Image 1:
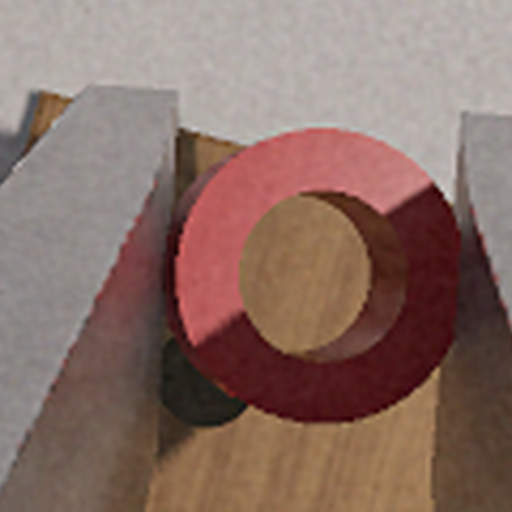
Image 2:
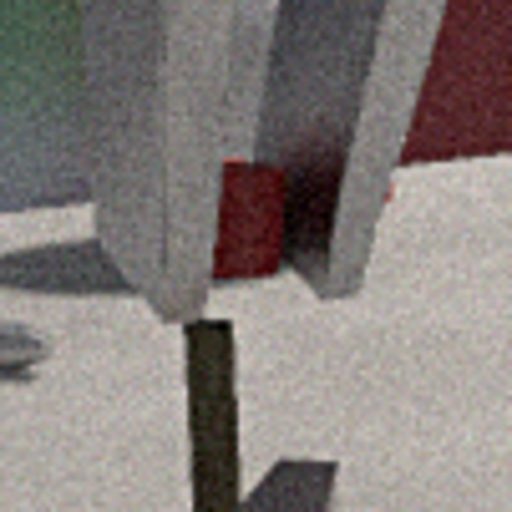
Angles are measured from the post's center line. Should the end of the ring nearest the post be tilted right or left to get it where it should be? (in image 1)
right

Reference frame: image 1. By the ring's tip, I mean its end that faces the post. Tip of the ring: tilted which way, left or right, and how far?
7° to the left

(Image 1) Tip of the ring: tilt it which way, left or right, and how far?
7° to the right

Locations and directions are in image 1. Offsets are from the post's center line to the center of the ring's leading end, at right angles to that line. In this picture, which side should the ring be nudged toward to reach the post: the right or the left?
It should be nudged toward the left.

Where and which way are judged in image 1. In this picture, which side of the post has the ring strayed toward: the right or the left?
It has strayed toward the right.

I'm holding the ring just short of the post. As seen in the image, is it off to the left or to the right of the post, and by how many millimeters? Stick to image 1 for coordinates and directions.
To the right, 5 mm

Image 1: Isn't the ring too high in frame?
Yes

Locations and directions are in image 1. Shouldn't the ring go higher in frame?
No
